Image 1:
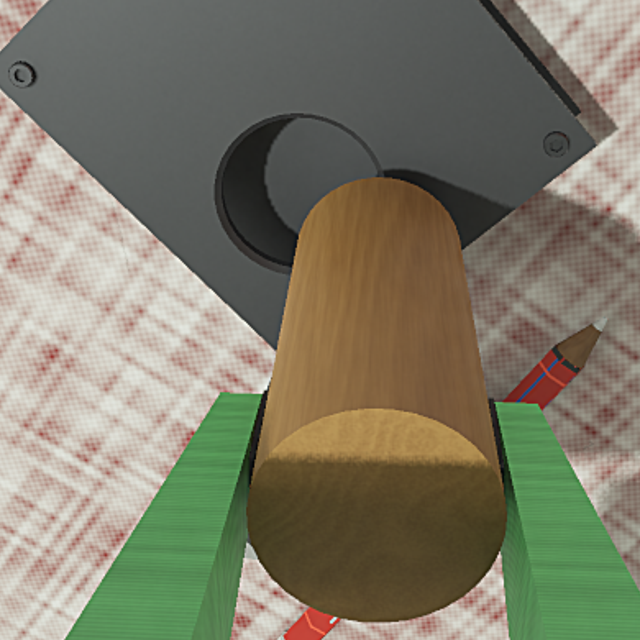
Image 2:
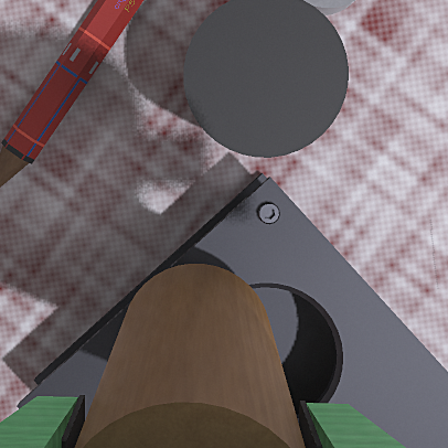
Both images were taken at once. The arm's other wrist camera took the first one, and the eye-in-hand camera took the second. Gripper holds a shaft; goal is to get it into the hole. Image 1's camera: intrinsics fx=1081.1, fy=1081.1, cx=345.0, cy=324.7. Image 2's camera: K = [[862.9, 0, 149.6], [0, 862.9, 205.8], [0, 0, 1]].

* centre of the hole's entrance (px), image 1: (300, 197)
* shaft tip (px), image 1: (378, 256)
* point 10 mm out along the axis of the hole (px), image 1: (296, 217)
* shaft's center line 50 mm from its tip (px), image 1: (377, 385)
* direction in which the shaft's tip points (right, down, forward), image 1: [0.03, -0.43, 0.90]
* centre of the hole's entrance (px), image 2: (266, 358)
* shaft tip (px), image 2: (196, 336)
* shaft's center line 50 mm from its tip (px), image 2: (192, 424)
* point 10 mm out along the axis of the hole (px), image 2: (270, 370)
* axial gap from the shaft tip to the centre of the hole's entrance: 10 mm
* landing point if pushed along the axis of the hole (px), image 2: (196, 325)
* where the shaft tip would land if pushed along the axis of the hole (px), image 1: (379, 234)

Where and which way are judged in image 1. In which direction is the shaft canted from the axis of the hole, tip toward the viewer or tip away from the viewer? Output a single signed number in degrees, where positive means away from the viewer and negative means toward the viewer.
+3

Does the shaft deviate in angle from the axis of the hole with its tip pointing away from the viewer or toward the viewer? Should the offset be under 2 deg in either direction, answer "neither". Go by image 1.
away

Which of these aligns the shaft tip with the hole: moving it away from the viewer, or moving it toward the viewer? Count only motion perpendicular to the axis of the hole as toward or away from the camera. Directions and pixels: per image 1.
toward

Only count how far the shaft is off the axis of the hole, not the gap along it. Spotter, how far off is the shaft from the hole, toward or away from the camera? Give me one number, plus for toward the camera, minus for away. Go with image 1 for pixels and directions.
-5 mm

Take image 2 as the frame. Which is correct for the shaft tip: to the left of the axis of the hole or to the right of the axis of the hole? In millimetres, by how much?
left, 15 mm

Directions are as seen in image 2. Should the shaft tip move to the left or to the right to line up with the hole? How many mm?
right, 15 mm

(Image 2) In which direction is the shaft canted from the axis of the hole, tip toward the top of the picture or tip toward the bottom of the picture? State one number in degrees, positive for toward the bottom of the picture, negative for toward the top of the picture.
-2
